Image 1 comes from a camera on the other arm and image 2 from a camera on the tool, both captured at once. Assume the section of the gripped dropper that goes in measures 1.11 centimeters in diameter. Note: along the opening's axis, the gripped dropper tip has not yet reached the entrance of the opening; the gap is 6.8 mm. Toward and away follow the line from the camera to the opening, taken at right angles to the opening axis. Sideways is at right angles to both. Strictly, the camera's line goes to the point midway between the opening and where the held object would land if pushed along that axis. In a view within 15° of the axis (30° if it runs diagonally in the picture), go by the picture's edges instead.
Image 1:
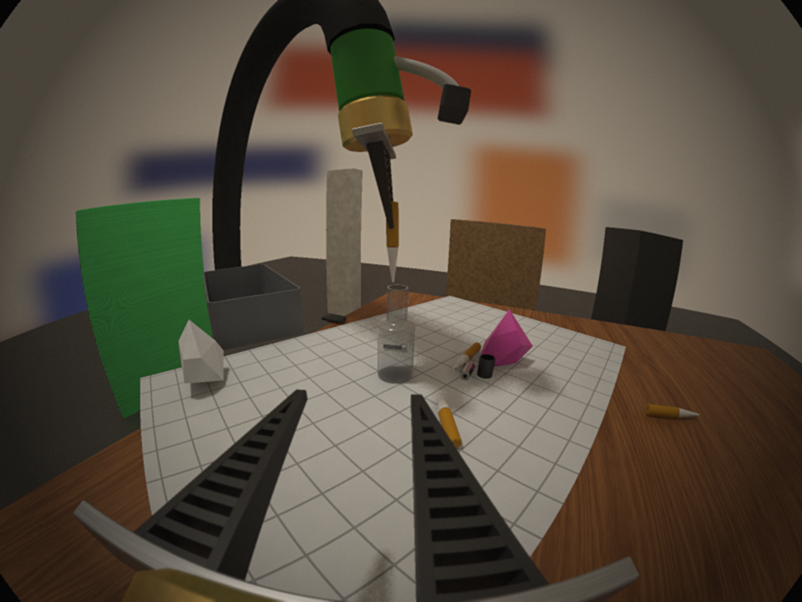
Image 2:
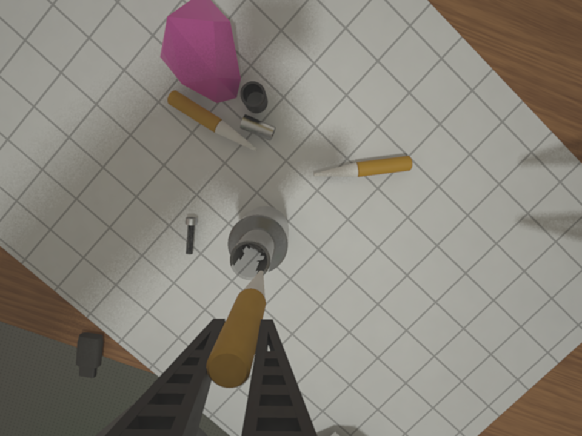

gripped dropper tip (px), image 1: [393, 281]
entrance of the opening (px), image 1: [397, 287]
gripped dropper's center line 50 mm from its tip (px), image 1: [392, 229]
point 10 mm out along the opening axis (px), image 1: [398, 277]
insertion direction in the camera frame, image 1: [-0.03, 0.96, 0.29]
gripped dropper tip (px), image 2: [261, 272]
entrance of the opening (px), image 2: [249, 260]
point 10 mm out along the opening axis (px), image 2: [247, 265]
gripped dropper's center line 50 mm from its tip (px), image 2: [244, 322]
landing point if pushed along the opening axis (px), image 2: [262, 268]
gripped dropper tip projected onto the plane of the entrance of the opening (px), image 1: [392, 288]
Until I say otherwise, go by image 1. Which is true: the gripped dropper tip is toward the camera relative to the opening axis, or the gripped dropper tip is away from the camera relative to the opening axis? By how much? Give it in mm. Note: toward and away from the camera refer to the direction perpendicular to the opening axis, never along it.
toward, 6.1 mm
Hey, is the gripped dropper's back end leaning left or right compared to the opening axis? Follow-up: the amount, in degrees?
left, 2°
